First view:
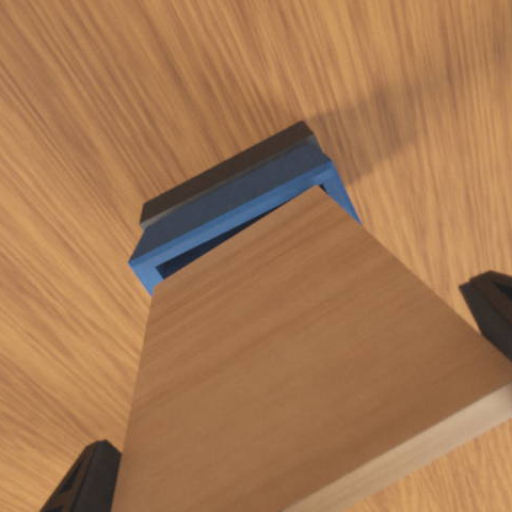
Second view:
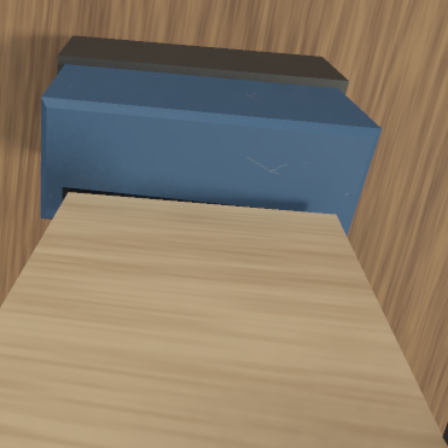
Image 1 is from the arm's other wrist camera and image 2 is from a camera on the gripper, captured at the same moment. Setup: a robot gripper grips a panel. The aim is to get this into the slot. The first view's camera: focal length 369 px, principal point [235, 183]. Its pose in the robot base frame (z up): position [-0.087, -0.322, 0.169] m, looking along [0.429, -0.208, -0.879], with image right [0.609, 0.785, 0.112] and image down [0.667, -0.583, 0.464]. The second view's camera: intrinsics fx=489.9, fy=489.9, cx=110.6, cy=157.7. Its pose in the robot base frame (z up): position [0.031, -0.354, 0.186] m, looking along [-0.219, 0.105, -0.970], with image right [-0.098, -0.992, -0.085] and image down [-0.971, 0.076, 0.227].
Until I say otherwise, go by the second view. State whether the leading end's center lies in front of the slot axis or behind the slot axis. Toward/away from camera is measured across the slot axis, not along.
In front
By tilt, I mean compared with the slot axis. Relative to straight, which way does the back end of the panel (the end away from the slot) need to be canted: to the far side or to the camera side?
Far side
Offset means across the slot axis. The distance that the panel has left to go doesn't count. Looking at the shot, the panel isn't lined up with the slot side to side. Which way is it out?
Right
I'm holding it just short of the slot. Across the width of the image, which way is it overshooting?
To the right.
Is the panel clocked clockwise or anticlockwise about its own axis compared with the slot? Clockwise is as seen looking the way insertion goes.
Anticlockwise
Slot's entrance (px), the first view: [240, 233]
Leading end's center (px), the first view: [238, 242]
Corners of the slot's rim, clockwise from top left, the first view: [154, 266], [322, 183], [330, 198], [163, 280]
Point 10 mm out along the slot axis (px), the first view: [240, 246]
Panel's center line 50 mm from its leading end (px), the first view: [262, 335]
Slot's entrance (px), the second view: [188, 210]
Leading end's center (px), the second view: [195, 213]
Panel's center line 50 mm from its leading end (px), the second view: [187, 351]
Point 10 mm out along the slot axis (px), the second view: [189, 231]
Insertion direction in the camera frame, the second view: [0.10, -0.42, 0.90]
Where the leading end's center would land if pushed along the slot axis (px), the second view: [194, 207]
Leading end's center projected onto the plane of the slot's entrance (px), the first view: [238, 238]
